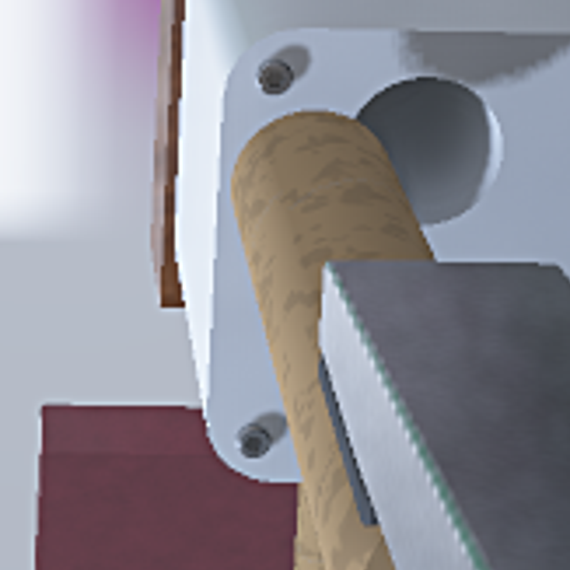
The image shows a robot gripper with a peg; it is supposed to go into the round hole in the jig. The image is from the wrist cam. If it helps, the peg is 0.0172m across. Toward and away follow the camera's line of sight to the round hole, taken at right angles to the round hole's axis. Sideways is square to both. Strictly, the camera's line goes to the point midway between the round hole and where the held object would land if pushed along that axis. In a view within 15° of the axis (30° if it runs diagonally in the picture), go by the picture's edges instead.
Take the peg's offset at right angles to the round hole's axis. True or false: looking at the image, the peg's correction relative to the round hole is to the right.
True

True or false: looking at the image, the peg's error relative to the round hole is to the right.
False

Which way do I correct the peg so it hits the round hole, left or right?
right

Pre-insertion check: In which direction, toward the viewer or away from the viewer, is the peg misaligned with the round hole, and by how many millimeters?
Toward the viewer, 6 mm

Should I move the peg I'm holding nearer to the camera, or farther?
I should move it farther.

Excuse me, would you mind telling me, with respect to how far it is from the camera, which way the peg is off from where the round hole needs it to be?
Too near the camera
